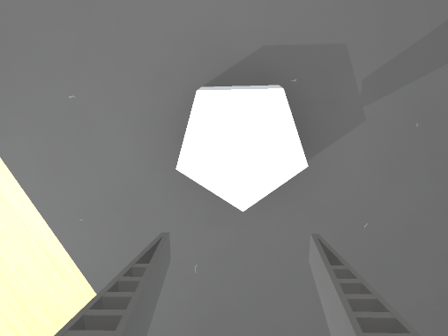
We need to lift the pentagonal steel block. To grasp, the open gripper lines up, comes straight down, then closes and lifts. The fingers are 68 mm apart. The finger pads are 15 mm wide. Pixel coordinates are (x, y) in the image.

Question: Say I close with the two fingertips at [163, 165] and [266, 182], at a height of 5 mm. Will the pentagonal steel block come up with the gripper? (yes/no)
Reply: no
